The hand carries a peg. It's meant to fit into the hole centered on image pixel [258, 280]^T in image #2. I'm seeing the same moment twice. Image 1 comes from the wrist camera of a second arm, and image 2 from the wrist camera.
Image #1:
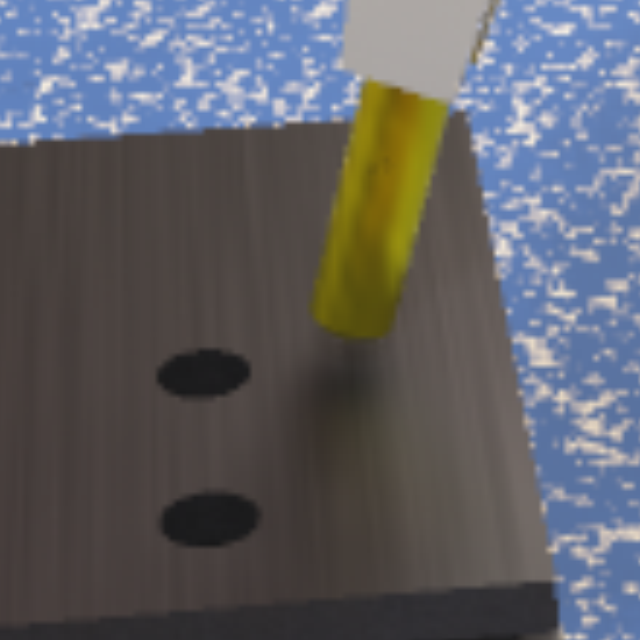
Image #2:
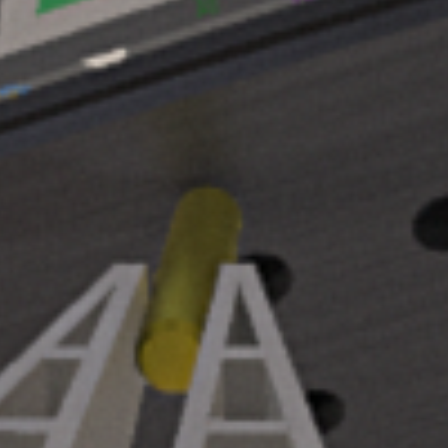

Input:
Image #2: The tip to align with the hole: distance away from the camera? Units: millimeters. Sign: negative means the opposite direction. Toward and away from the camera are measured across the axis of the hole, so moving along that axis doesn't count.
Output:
+14
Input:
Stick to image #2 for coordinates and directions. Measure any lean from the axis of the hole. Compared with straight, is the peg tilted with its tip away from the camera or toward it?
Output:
It's tilted with its tip away from the camera.
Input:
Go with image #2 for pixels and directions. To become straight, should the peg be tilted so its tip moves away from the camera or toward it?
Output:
It should be tilted so its tip moves toward the camera.
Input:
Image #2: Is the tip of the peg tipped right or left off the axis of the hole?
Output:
right
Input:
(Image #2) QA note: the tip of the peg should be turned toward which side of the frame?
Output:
Left
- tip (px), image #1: [349, 325]
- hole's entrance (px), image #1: [203, 373]
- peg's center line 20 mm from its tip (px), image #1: [393, 144]
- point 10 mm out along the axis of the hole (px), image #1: [194, 286]
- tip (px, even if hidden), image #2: [209, 215]
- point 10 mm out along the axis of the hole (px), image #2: [265, 327]
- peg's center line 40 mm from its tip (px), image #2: [175, 351]
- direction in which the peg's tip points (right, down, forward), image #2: [0.00, -0.42, 0.91]
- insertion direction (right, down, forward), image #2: [-0.13, -0.63, 0.76]
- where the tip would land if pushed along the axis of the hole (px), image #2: [207, 202]
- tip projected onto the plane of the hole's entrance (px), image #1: [351, 350]
